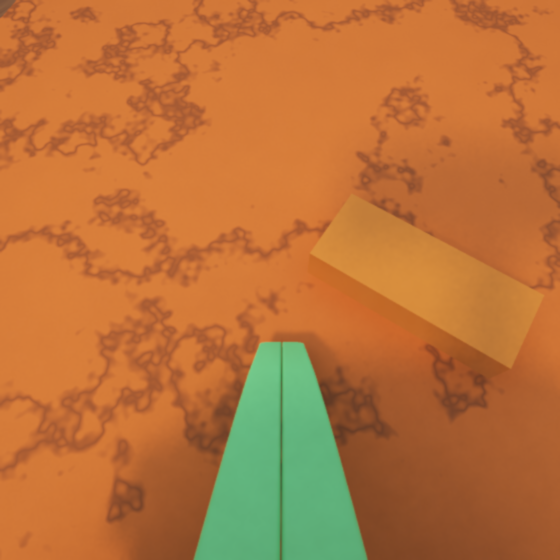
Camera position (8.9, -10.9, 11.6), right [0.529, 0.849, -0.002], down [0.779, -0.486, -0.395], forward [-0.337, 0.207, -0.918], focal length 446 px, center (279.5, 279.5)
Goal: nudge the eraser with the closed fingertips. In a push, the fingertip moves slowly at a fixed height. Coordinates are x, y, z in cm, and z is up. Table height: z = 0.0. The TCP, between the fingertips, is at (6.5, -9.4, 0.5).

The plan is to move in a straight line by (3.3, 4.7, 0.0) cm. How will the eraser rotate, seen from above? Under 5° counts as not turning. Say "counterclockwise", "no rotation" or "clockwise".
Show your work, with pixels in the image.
The push goes from (281, 348) to (513, 359).
In the image, it goes mostly right.
The center of mass is at (417, 282).
The push's line passes below the center of mass.
Pushing right, below the center of mass, turns it counterclockwise.
Answer: counterclockwise
